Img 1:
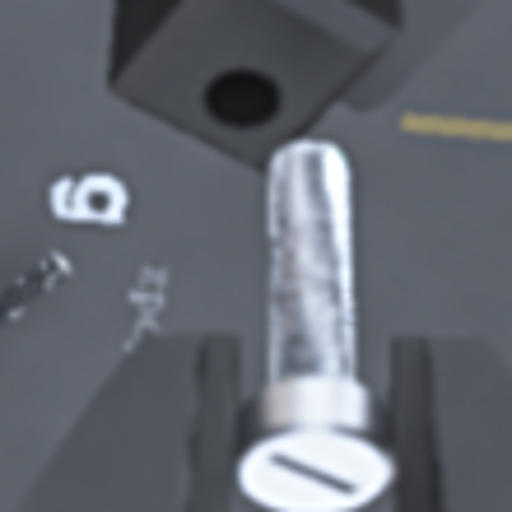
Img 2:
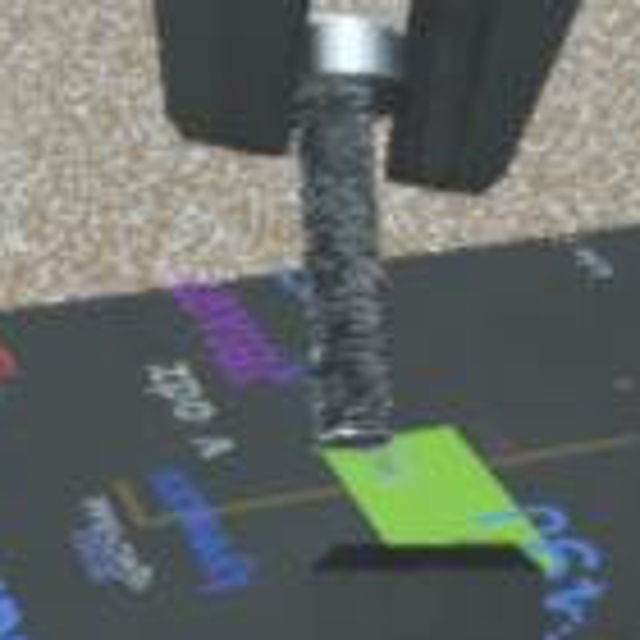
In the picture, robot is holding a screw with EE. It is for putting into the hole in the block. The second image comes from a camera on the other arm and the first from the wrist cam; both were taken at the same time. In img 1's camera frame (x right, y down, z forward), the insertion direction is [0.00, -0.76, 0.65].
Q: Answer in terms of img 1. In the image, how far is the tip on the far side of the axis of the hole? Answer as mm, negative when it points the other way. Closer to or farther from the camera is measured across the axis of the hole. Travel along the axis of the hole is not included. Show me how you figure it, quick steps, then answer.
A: Img 1: tip at (309, 165), hole at (242, 99)
Img 2: tip at (354, 443), hole at (417, 553)
Let g be the gap along the axis, d the offset away from img 1's camera, and s the offset to the right in img 1
s ≈ 5.4 mm
In img 1 it looks 5.0 mm out along the axis: 0.66 g + 0.76 d - 0.02 s = 5.0
In img 2 it looks 7.9 mm out along the axis: 1.0 g - 0.06 d + 0.04 s = 7.9
Solving: g = 7.7 mm, d = 0.0 mm
Answer: 0.0
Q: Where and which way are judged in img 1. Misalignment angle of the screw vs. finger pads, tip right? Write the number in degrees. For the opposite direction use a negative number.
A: -2
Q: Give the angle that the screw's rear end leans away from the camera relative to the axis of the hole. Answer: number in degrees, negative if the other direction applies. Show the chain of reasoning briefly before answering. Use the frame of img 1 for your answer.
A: Tip at (309, 165)
20 mm back along its center line: (312, 368)
If it were straight, that would be at (310, 353)
The difference has a component of 15.7 px farther from the camera
At about 9.11 px/mm, that's 15.7 / 9.11 = 1.7 mm
Its rear end leans asin(1.7 / 20) = 5° that way, so its tip points closer to the camera
Answer: 5
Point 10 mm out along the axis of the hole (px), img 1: (240, 183)
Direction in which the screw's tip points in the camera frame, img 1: [-0.01, -0.82, 0.58]
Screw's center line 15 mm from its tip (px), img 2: (340, 238)
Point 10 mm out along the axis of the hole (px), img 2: (416, 417)
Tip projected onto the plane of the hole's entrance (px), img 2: (355, 551)
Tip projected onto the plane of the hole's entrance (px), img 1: (308, 100)
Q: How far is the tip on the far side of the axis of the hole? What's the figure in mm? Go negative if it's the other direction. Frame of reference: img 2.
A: -2.9
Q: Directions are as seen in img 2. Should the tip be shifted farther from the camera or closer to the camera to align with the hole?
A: Farther
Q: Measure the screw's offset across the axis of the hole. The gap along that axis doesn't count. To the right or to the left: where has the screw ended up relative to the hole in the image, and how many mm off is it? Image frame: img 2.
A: To the left, 4.5 mm
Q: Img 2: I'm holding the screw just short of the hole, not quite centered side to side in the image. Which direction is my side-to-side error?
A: Leftward.
